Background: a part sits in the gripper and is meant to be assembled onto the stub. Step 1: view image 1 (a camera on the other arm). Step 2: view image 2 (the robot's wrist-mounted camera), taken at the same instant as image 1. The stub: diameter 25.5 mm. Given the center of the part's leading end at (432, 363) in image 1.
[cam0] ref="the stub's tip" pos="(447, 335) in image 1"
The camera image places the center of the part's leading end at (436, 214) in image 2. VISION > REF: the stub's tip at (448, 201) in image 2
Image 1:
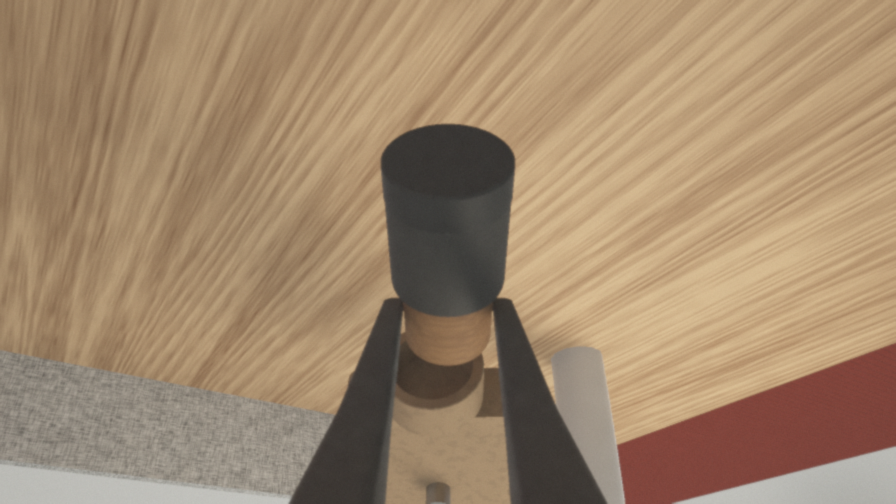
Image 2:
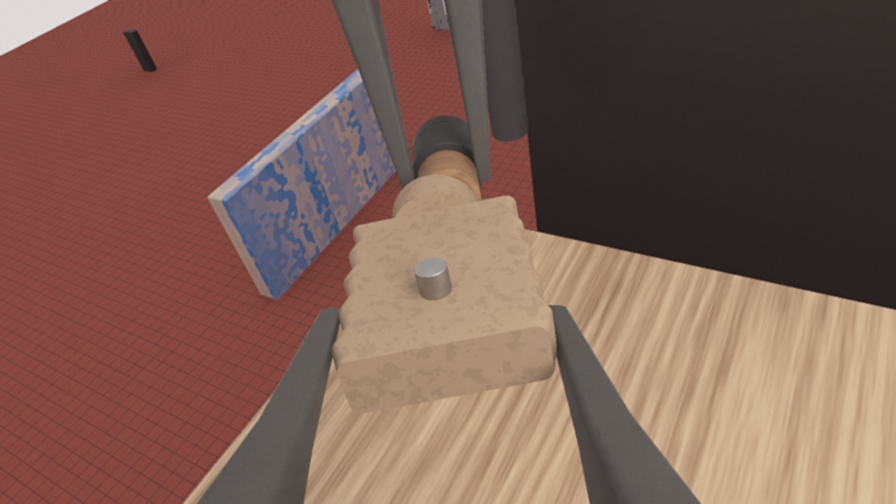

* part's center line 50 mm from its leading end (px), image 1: (437, 445)
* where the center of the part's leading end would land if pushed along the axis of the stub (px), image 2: (435, 200)
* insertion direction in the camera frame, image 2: [-0.02, -0.49, 0.87]
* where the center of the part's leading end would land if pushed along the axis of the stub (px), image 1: (431, 338)

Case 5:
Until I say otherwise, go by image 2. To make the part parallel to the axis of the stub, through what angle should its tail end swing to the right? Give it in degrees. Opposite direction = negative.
-1.3
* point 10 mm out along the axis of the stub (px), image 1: (447, 356)

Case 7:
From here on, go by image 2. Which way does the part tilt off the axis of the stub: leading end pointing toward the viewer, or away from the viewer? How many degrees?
toward, 0.9°
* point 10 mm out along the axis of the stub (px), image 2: (449, 212)
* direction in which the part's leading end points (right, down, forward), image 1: [-0.02, -0.73, -0.69]
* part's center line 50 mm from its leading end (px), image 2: (441, 288)
